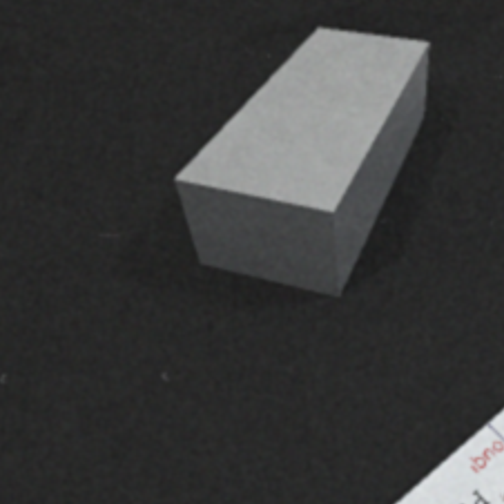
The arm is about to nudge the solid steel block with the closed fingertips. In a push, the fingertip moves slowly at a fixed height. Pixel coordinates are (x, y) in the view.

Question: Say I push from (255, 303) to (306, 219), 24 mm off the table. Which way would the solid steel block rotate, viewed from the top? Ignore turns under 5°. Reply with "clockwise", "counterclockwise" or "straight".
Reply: straight
